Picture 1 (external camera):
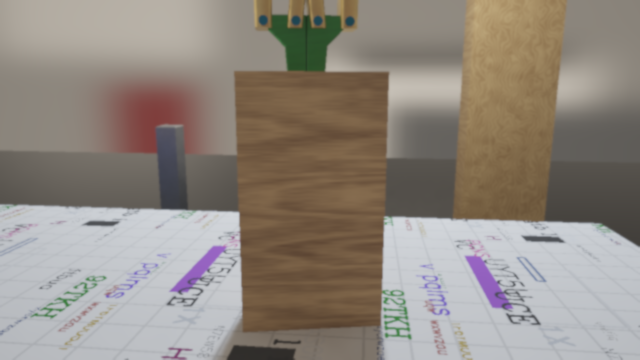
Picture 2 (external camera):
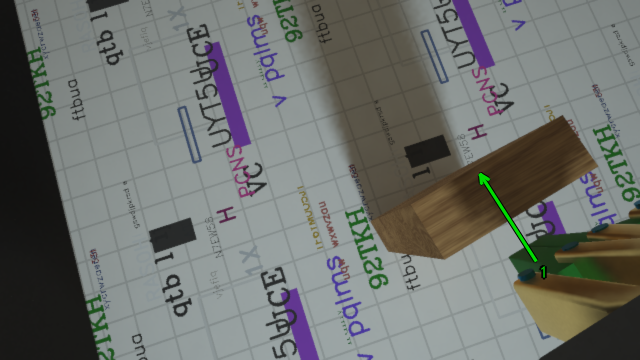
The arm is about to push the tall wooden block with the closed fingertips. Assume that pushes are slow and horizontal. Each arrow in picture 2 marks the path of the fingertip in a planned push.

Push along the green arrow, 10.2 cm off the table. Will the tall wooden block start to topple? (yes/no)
yes
